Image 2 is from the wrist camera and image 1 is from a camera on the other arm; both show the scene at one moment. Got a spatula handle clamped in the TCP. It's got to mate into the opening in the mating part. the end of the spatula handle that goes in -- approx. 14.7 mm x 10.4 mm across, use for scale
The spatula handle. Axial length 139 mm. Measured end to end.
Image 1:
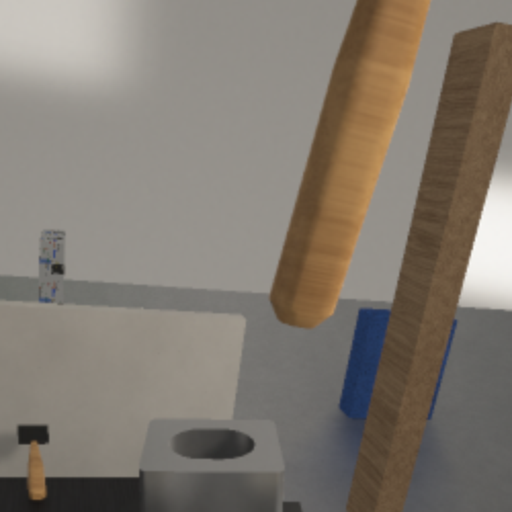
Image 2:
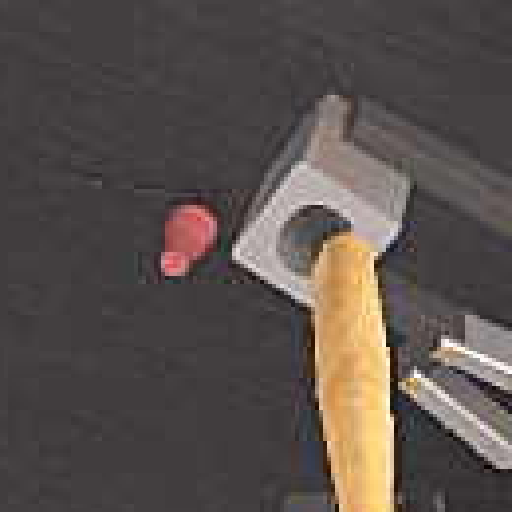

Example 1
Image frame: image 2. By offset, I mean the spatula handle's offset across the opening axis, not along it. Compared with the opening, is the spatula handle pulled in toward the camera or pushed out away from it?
Pulled in
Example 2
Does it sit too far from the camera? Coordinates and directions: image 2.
No.
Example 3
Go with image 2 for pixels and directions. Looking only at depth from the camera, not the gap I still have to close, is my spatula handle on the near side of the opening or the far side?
It's on the near side.
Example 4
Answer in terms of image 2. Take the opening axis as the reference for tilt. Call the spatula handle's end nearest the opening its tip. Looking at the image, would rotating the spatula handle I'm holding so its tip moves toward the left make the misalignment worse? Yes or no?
Yes
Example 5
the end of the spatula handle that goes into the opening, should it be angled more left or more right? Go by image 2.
right
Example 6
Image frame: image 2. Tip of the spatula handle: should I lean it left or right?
Right.
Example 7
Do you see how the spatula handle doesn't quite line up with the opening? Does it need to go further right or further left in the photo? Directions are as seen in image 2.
It needs to go further left.
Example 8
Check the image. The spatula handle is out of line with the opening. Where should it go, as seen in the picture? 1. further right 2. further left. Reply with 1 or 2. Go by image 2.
2
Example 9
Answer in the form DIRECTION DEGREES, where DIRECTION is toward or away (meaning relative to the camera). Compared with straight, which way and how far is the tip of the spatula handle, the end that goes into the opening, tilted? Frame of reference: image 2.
away 10.4
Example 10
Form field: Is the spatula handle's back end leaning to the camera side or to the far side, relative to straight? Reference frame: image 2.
The back end leans 10.4° to the camera side.
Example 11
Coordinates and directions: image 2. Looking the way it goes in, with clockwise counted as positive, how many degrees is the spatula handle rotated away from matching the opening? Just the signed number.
-10.6
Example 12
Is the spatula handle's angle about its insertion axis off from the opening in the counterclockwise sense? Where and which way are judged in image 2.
Yes.
